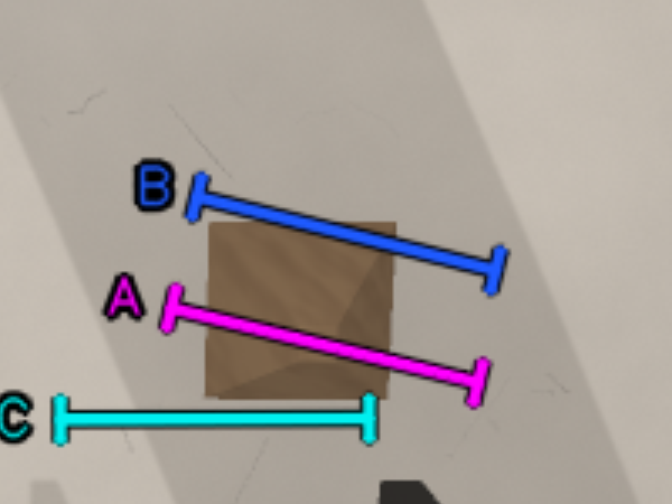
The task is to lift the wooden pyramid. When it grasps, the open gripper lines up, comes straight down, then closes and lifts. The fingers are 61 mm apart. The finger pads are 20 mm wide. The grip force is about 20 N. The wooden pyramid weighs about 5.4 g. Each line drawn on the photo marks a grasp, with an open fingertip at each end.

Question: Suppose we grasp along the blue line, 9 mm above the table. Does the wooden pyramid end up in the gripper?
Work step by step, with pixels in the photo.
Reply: Open fingertips: [197, 197] and [495, 270]
Way in: clear.
The fingers overlap it by 2 mm from their tips.
They meet a corner or a slope.
That's too steep for friction to hold.
Answer: No.
